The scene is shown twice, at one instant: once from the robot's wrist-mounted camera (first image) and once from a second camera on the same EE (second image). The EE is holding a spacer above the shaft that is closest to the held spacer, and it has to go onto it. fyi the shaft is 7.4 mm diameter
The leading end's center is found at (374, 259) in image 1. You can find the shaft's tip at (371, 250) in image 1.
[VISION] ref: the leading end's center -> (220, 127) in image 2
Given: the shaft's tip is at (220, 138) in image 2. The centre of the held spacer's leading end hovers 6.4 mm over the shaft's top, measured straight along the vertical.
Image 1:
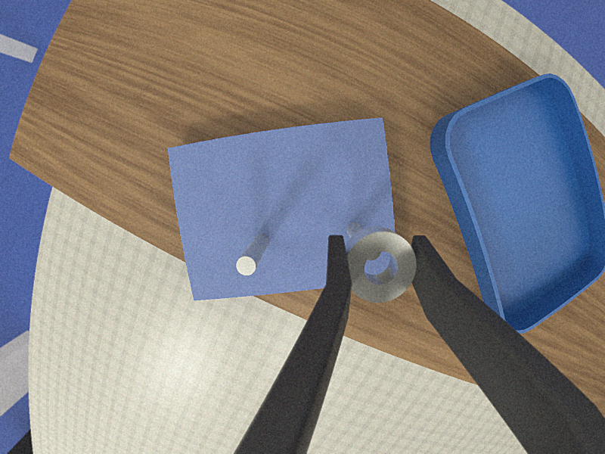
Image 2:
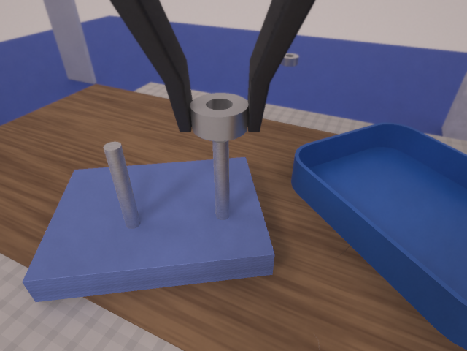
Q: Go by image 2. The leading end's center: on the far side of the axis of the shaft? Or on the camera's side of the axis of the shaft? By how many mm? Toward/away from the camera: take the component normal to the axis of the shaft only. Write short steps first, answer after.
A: Image 2: leading end at (220, 127), shaft at (220, 138)
Image 1: leading end at (374, 259), shaft at (371, 250)
Let g be the gap along the axis, d the offset away from image 2's camera, and s the offset to the right in image 2
s ≈ -0.1 mm
In image 2 it looks 4.7 mm out along the axis: 0.87 g + 0.5 d = 4.7
In image 1 it looks 3.1 mm out along the axis: 0.3 g - 0.75 d + 0.59 s = 3.1
Solving: g = 6.4 mm, d = -1.7 mm
So: camera's side, 1.7 mm
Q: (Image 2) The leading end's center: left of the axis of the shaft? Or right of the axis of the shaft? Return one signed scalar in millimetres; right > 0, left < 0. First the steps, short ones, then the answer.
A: Leading end at (220, 127), shaft at (220, 138)
Gap along the axis ≈ 6.4 mm
Pushed straight on, it lands at (220, 140)
Its miss has a component of 0.2 px left
Scale that way ≈ 2.26 px/mm
Offset = 0.2 / 2.26 = 0.1 mm
So: -0.1
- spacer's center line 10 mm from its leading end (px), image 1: (380, 267)
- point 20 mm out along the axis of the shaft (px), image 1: (383, 265)
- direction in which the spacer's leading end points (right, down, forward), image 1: [0.01, -0.16, 0.99]
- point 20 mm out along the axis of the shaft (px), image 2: (219, 95)
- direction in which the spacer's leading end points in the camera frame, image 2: [0.00, 0.80, 0.60]
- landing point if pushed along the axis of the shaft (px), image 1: (371, 255)
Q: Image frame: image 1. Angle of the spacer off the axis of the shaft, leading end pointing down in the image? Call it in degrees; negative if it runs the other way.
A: 0
